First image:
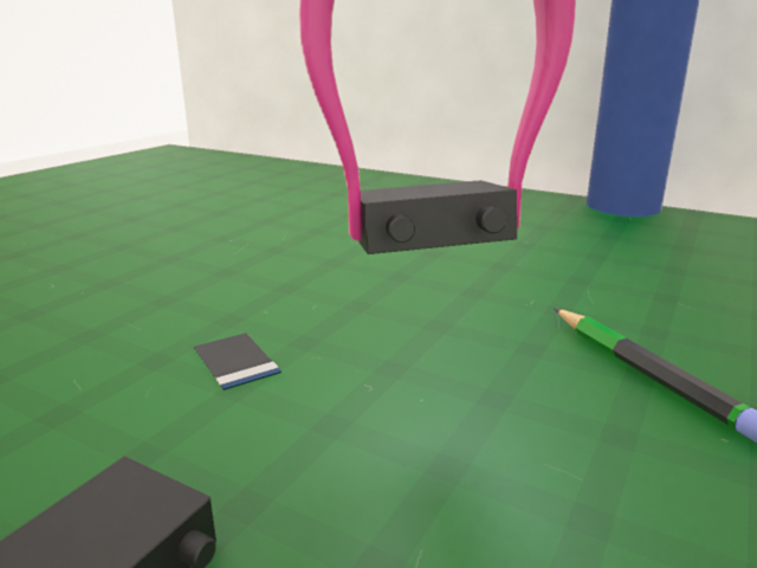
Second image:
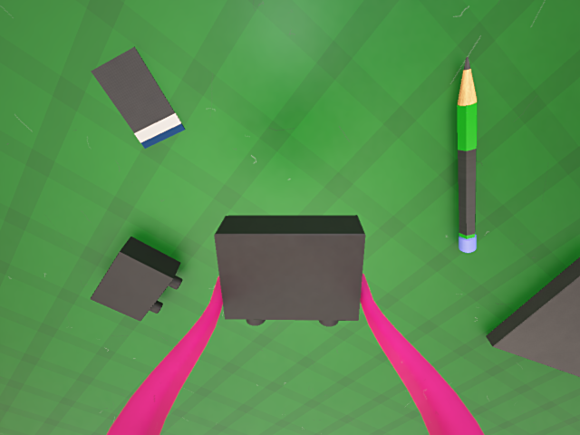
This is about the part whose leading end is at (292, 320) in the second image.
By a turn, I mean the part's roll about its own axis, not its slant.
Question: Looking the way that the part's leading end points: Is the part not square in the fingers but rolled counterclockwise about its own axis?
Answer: No
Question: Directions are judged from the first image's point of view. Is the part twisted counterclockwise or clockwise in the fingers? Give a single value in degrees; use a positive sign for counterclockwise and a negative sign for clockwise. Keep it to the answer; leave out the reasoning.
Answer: 3
